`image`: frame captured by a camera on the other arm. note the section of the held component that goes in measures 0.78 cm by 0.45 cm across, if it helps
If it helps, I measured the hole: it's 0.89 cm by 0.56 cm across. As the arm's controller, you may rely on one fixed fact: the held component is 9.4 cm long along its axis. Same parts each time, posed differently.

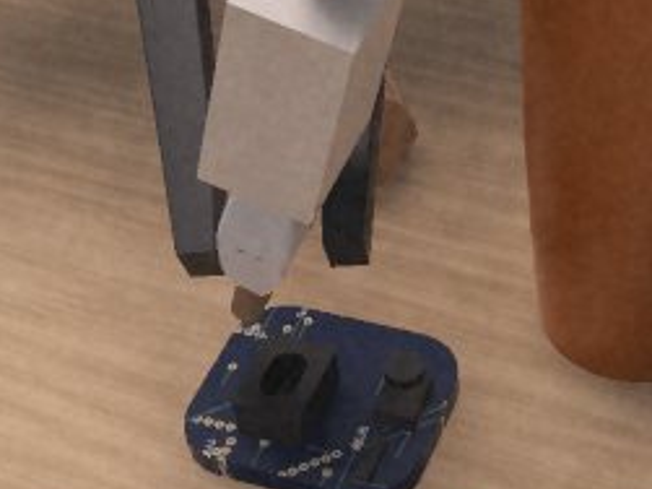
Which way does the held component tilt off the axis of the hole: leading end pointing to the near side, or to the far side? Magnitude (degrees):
Far side, 10 degrees
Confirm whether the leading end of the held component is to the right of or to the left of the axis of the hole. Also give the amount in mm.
Left, 2.6 mm
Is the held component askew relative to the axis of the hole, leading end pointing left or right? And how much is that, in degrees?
Left, 15 degrees
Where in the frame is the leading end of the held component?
(251, 302)
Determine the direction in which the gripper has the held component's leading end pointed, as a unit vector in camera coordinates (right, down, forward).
[-0.21, 0.64, 0.74]
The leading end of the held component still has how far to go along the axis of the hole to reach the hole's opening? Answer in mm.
13.0 mm

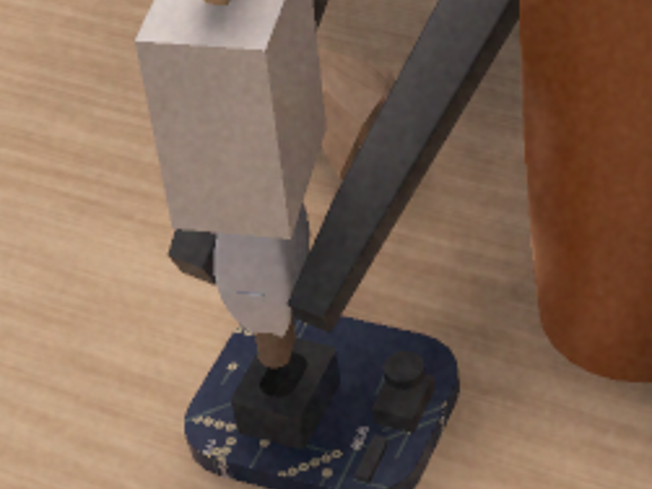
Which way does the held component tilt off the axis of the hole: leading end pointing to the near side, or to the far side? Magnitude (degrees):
0 degrees
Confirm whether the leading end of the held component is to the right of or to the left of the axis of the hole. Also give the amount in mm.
Left, 0.1 mm
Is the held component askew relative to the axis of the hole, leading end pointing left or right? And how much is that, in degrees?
Left, 2 degrees
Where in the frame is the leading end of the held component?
(277, 348)
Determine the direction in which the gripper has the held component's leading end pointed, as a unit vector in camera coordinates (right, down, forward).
[0.04, 0.72, 0.69]
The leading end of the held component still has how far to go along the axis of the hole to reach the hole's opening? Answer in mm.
5.9 mm

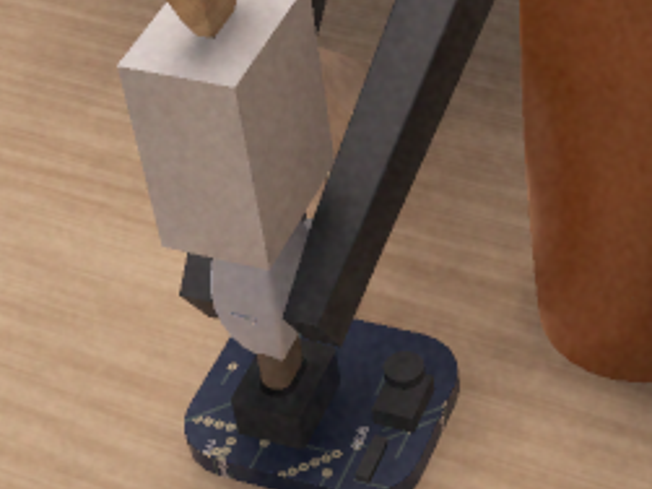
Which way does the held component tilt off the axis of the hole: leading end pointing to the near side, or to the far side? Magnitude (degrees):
0 degrees
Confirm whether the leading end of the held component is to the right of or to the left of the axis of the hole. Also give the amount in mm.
0.0 mm
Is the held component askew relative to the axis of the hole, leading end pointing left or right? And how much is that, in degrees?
0 degrees
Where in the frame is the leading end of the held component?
(282, 370)
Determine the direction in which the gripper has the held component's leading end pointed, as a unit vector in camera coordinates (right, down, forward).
[0.07, 0.72, 0.68]
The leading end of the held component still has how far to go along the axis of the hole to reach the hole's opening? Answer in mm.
0.9 mm

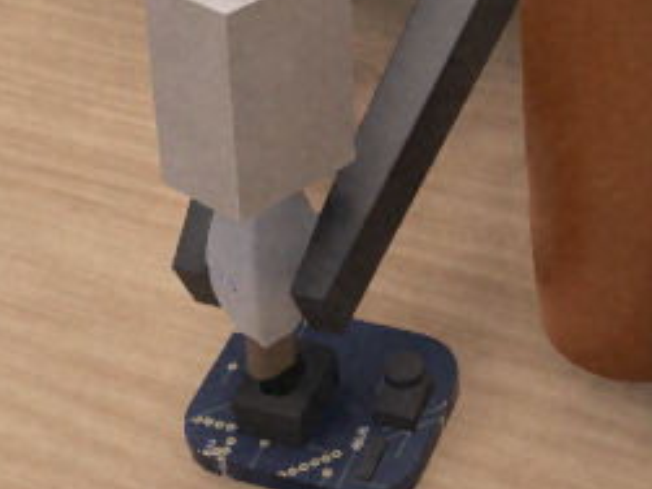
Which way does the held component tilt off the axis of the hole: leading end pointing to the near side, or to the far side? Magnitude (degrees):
Near side, 10 degrees
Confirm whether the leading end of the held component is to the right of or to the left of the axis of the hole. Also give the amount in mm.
Left, 1.5 mm
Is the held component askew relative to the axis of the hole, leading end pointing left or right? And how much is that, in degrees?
Left, 6 degrees
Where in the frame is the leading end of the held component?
(271, 365)
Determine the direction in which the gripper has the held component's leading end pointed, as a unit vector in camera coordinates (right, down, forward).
[0.00, 0.84, 0.54]
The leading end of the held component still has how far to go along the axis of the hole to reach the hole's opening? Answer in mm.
0.9 mm

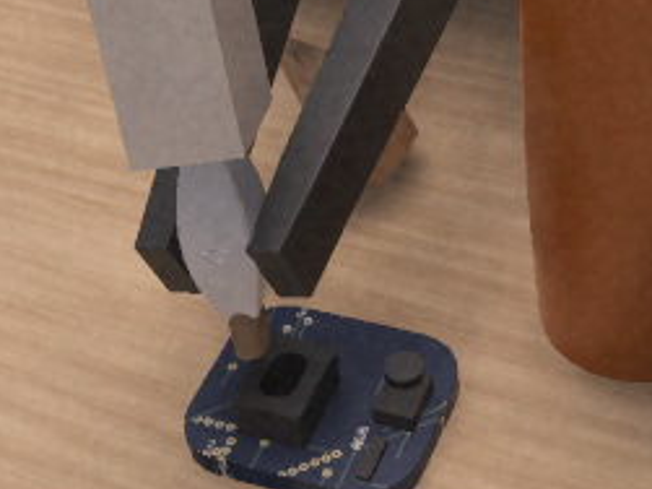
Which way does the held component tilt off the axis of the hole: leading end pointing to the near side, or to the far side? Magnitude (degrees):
Near side, 20 degrees
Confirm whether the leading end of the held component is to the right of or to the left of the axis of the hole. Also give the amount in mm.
Left, 3.4 mm
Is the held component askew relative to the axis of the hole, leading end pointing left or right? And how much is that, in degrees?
Right, 1 degree
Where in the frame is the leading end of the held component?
(254, 347)
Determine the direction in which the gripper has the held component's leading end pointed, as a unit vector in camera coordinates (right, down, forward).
[0.16, 0.90, 0.40]
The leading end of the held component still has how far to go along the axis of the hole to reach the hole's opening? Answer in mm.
7.1 mm

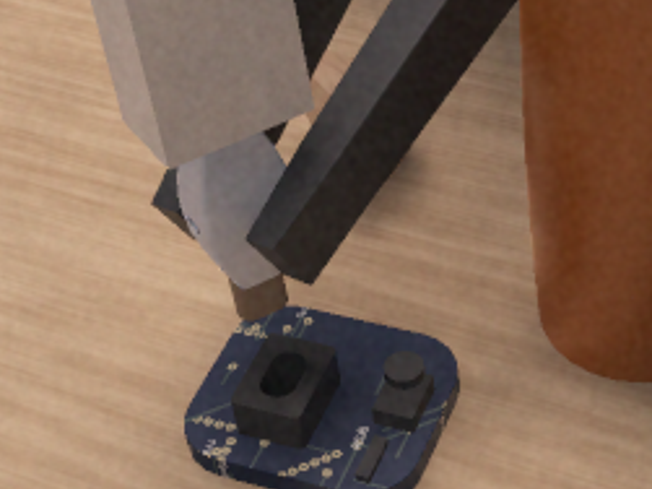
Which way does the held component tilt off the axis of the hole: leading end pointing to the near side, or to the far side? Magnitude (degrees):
Near side, 8 degrees
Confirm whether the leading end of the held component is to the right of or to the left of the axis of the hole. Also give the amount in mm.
Left, 1.1 mm
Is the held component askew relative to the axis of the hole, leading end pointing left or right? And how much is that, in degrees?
Right, 1 degree
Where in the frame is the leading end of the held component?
(263, 307)
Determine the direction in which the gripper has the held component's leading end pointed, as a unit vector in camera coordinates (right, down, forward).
[0.13, 0.81, 0.58]
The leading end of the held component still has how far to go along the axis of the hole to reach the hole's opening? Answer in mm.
8.2 mm

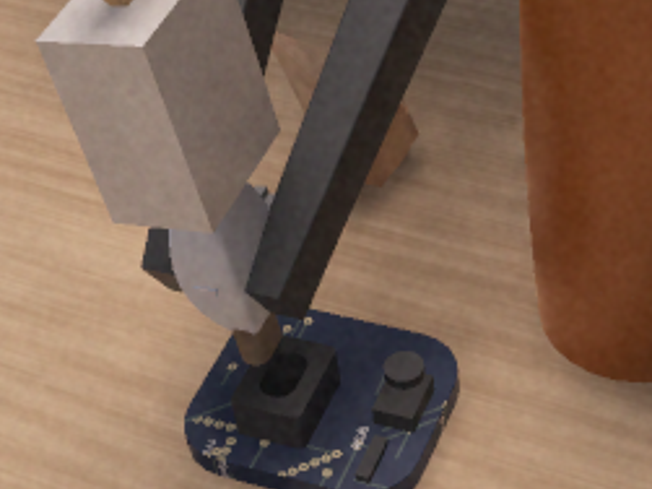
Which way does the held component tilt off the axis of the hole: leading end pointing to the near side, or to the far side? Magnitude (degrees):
Near side, 5 degrees
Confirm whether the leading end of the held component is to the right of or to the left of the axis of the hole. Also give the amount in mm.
Left, 2.2 mm
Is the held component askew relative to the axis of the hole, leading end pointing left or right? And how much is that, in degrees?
Right, 7 degrees
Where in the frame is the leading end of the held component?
(262, 347)
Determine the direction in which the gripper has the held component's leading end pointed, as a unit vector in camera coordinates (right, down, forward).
[0.21, 0.75, 0.63]
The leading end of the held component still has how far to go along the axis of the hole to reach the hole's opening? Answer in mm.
1.0 mm

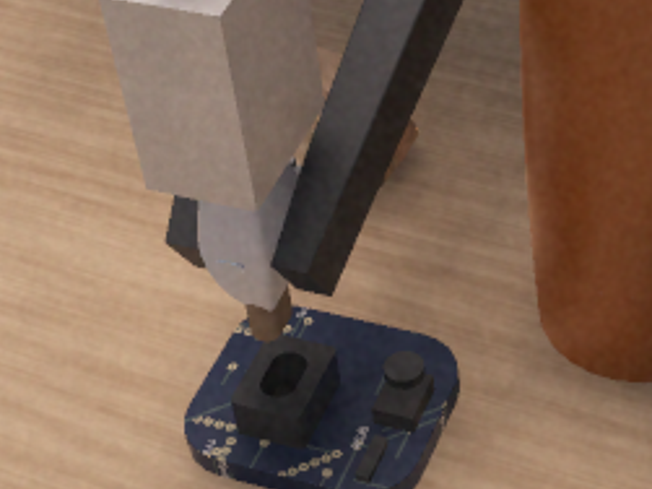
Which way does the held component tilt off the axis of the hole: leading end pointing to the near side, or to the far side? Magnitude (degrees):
0 degrees
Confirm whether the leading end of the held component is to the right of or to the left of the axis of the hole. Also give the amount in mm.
Left, 0.2 mm
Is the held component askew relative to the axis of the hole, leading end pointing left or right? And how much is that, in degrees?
0 degrees
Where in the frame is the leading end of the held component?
(272, 322)
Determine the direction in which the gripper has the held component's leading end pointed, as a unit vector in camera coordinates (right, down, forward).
[0.07, 0.72, 0.68]
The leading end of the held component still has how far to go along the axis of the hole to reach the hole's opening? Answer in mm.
11.2 mm
